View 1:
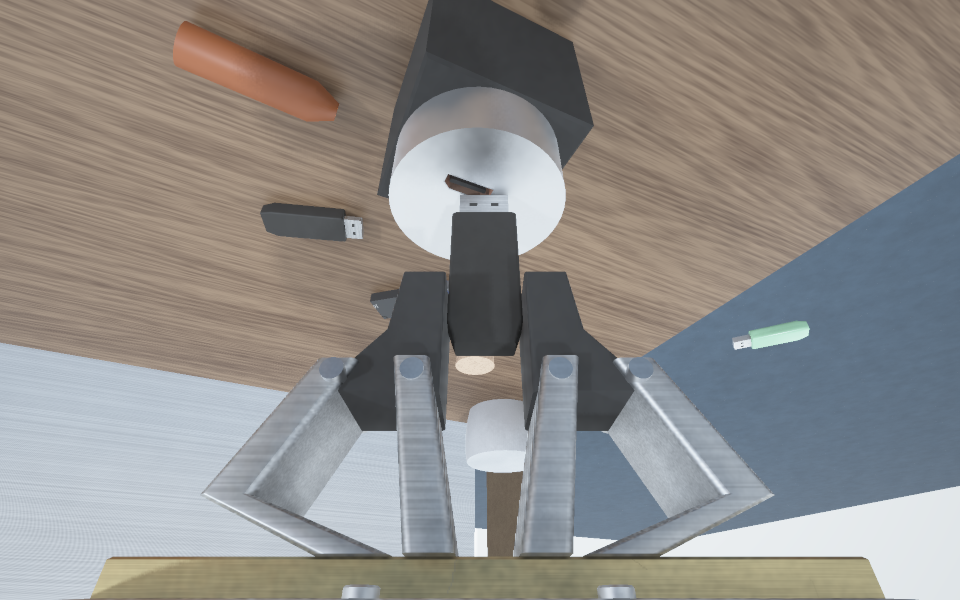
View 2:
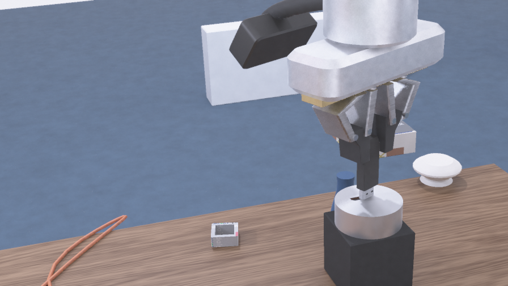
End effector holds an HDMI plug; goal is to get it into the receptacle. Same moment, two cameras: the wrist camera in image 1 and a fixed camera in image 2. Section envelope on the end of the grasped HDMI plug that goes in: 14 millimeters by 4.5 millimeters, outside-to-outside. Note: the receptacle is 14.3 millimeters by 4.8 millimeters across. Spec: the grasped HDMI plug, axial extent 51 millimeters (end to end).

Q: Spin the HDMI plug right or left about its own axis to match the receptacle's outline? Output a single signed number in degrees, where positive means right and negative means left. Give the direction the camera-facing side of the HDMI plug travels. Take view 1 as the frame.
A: 24.1

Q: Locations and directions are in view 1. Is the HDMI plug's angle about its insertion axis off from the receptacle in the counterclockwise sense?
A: Yes.

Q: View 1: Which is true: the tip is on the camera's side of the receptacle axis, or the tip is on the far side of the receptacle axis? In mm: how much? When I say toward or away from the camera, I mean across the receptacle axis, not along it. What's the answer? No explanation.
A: far side, 4 mm

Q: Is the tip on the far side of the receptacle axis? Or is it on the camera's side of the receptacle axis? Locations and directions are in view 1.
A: far side

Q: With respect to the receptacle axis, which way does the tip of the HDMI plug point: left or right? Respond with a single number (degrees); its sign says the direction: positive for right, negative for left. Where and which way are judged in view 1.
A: 0.0
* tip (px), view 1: (483, 200)
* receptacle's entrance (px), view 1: (467, 187)
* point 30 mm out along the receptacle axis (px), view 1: (466, 266)
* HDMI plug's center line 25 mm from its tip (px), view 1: (484, 264)
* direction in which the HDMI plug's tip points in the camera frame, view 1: [0.00, -0.81, 0.59]
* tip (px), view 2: (367, 196)
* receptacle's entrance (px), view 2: (359, 198)
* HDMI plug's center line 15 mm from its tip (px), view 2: (367, 179)
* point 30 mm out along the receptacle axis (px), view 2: (360, 164)
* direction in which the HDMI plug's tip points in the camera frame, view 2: [0.05, 0.91, 0.41]
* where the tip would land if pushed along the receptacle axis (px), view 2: (367, 197)
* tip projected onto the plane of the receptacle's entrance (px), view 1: (483, 197)

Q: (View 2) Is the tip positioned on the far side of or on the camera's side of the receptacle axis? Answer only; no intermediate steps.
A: far side

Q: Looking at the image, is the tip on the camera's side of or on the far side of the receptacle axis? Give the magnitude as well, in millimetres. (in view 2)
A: far side, 1 mm

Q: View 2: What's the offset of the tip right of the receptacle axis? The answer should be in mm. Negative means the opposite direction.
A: 6

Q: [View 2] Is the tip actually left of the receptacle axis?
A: no
